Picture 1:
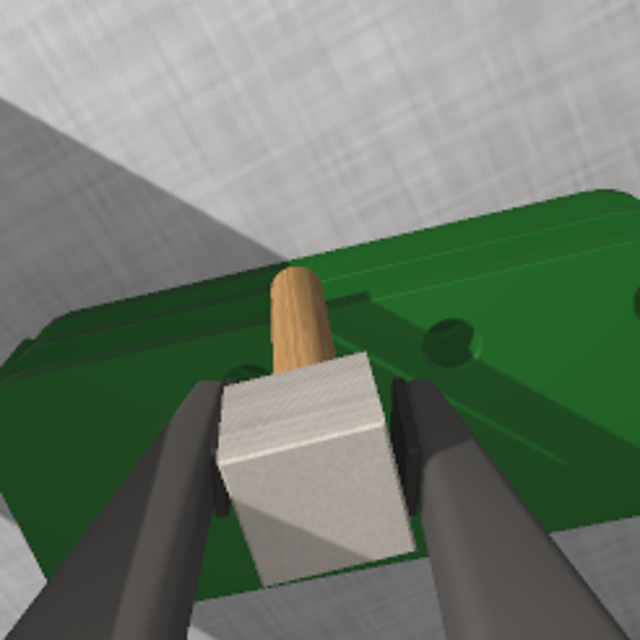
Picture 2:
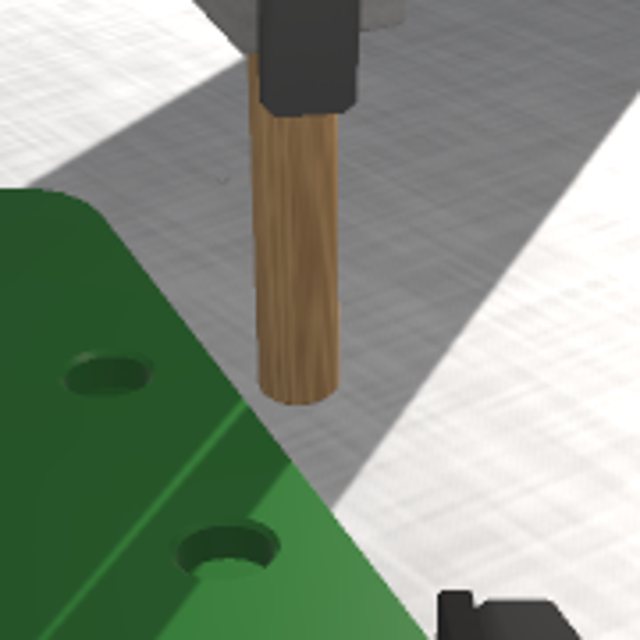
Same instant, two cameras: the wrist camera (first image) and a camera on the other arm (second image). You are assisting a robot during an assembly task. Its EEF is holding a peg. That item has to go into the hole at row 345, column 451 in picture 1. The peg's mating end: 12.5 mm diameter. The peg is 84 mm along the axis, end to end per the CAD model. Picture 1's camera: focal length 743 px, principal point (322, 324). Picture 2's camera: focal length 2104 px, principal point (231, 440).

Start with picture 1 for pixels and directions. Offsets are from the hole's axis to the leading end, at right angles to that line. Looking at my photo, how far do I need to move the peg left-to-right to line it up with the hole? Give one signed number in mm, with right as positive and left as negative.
+35.4 mm

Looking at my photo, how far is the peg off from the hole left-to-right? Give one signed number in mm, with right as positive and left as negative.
-35.4 mm

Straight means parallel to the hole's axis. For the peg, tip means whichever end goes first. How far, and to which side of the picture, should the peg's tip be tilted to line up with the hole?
4° to the right

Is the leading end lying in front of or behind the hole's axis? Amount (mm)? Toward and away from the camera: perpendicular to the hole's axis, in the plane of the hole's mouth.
23.7 mm in front

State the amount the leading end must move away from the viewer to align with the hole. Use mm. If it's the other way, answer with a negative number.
23.7

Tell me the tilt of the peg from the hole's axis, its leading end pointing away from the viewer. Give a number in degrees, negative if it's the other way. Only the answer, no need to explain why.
-1
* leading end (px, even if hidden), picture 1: (296, 289)
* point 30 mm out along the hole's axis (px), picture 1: (474, 405)
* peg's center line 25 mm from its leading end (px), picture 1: (301, 332)
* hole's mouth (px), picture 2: (224, 547)
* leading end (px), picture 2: (298, 385)
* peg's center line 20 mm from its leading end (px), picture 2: (296, 274)
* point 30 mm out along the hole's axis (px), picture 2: (214, 358)
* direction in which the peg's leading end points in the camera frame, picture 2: [0.04, 0.82, 0.58]
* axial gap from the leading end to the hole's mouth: 1.7 mm
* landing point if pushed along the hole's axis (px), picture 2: (299, 394)
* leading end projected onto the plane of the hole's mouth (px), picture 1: (296, 286)
